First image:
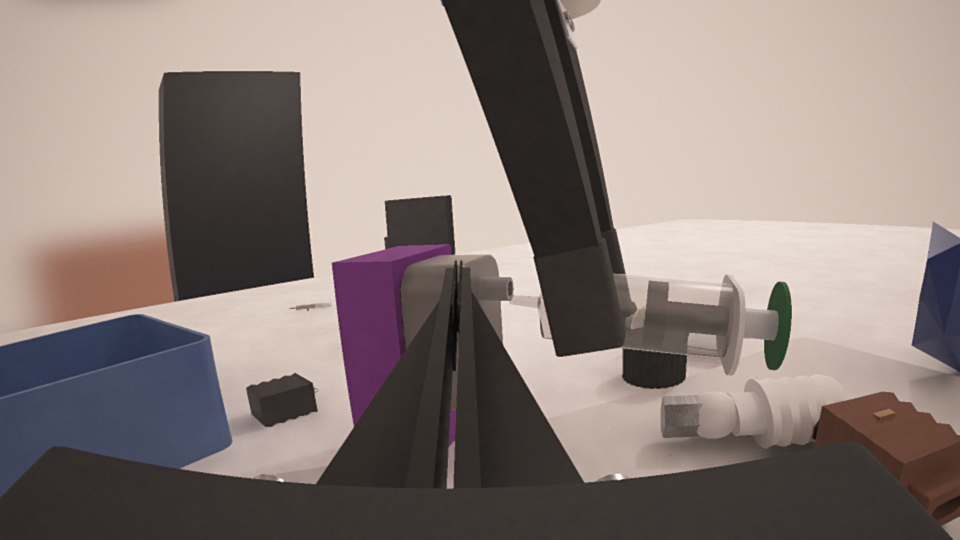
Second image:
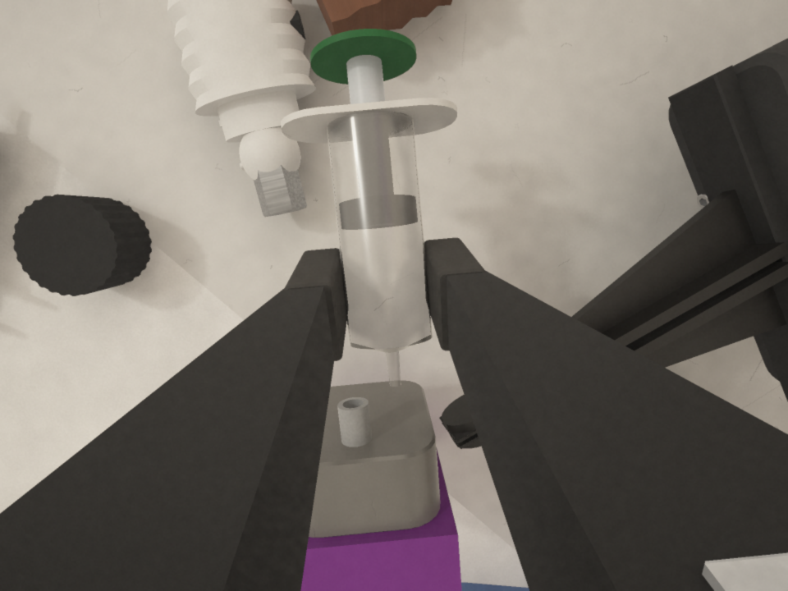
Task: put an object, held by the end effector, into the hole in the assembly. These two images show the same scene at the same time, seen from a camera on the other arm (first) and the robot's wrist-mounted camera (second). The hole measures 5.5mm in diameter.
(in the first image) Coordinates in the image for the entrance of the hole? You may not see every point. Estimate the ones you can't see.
[510, 289]
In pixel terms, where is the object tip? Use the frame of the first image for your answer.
[510, 299]
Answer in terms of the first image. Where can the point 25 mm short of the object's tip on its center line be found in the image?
[590, 308]
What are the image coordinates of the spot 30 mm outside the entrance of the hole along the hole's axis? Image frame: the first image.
[600, 289]
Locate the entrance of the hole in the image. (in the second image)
[352, 403]
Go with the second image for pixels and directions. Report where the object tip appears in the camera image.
[395, 385]
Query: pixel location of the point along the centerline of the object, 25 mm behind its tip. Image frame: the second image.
[386, 290]
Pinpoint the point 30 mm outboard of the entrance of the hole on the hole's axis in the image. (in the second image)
[340, 290]
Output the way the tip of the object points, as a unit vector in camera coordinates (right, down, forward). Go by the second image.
[0.09, 0.99, 0.09]
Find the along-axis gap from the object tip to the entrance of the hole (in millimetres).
3.6
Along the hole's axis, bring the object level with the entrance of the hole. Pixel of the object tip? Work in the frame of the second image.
[396, 397]
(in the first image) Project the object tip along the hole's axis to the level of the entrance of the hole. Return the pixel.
[499, 299]
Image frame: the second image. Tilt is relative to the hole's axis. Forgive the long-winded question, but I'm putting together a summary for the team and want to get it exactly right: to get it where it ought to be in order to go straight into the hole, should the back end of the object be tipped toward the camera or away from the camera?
Toward
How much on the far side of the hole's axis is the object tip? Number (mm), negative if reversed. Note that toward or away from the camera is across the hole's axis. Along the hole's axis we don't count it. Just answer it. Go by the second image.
+0.4
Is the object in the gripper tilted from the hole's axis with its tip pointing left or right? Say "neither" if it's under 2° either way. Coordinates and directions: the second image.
neither
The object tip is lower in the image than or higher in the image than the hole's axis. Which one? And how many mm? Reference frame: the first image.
3.4 mm lower
